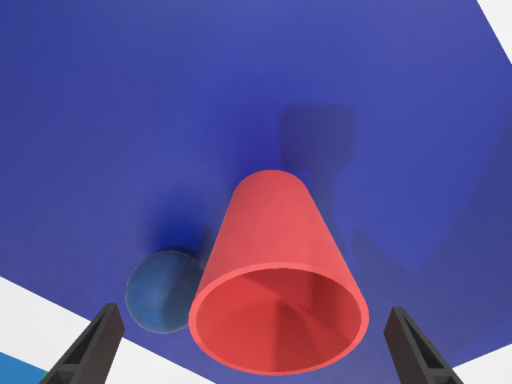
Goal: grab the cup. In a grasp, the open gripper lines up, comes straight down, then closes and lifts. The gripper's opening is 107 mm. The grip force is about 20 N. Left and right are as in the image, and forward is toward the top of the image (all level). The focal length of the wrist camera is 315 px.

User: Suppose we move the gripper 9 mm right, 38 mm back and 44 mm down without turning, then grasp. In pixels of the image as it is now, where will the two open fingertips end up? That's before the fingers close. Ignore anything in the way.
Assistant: [178, 292] and [362, 295]

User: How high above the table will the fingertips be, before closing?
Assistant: 79 mm

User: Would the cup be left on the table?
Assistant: No

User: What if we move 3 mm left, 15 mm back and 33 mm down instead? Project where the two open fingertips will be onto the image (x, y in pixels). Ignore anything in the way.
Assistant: [145, 279] and [354, 281]

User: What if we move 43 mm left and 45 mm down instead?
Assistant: [70, 241] and [274, 243]

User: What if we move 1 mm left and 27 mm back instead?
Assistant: [131, 355] and [371, 358]

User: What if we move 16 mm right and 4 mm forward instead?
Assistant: [158, 310] and [430, 313]
